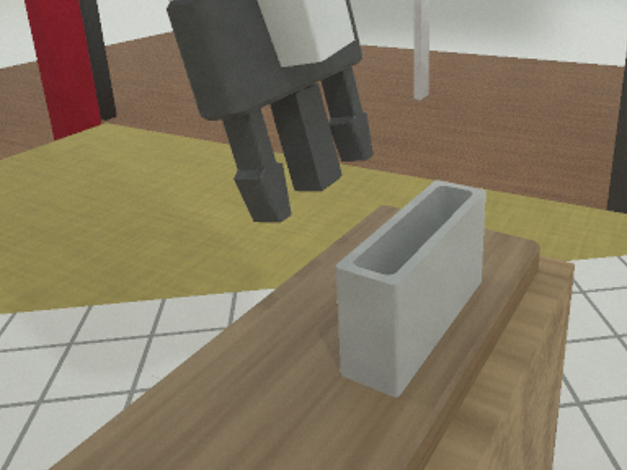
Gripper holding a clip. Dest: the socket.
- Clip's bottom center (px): (319, 185)
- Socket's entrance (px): (419, 223)
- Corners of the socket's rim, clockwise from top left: (349, 264), (440, 184), (475, 191), (392, 277)
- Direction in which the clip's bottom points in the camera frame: [0.22, 0.94, 0.27]
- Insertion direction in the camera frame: [0.01, 0.94, 0.34]
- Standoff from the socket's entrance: 7 mm
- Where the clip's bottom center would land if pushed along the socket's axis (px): (320, 215)

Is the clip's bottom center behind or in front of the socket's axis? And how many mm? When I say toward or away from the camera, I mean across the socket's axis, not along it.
Behind, 5 mm

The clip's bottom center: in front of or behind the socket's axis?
Behind

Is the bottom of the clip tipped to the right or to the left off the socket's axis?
Right

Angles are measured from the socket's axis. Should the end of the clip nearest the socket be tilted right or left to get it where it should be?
left

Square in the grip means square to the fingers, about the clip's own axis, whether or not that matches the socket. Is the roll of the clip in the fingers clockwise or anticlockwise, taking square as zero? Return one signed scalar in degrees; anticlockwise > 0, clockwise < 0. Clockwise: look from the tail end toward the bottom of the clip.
0

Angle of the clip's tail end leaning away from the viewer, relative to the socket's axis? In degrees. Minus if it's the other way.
4
